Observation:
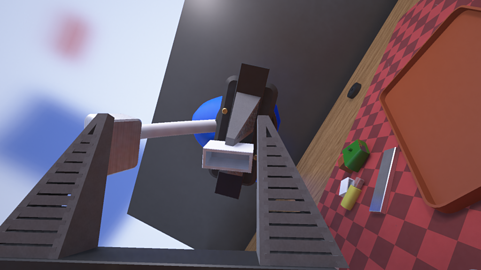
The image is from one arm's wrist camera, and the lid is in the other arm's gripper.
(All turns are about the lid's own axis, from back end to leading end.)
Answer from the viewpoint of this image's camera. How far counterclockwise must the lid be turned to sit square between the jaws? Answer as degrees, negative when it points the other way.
-7.8

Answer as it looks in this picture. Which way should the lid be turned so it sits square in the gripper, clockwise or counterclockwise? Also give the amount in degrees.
clockwise, 7.8°
